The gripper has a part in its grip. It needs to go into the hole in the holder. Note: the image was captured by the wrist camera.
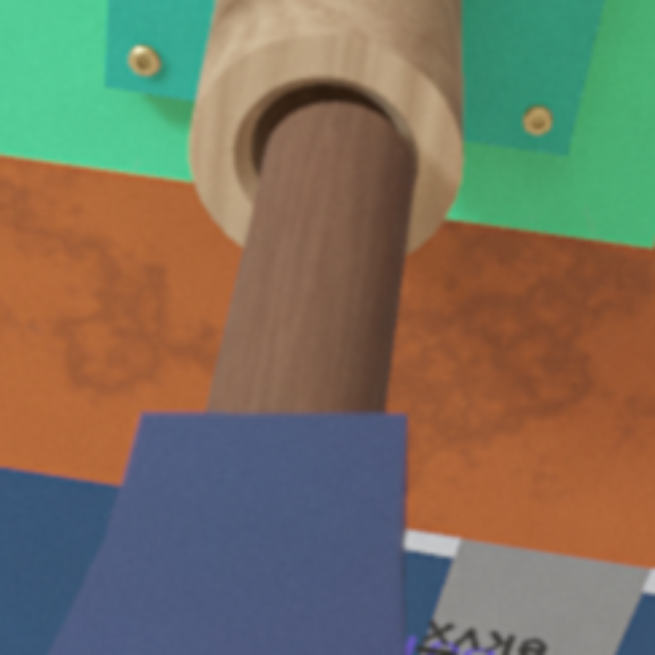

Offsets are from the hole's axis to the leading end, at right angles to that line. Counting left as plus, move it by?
1.7 mm

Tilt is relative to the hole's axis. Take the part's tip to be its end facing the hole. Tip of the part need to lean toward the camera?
No

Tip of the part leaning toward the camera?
Yes

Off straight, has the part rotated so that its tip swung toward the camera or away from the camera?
Toward the camera

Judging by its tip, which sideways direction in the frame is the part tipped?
Right

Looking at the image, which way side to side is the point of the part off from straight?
Right

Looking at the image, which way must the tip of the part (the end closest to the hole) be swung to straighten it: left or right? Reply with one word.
left
